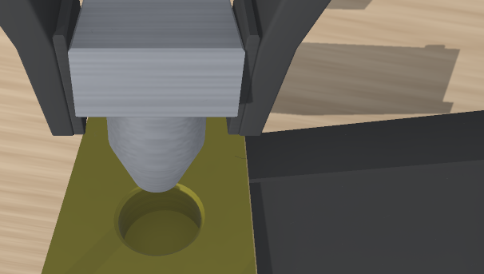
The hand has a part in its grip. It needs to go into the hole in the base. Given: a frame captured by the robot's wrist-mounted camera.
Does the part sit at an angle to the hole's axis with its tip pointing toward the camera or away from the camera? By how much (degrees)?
Toward, 1 deg
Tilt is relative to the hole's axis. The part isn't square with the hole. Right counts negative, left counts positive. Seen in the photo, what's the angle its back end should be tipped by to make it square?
5°
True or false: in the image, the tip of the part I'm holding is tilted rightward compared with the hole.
False
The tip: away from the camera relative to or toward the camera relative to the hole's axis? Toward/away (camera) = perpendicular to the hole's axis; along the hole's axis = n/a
Toward
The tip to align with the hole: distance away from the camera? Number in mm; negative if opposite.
1.2
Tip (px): (156, 174)
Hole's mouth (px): (159, 215)
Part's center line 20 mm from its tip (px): (156, 114)
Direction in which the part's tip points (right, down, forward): [0.00, 0.82, 0.57]
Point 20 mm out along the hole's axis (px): (152, 166)
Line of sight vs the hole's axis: 38 deg
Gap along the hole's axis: 17.9 mm
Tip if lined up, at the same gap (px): (153, 172)
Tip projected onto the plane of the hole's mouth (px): (162, 218)
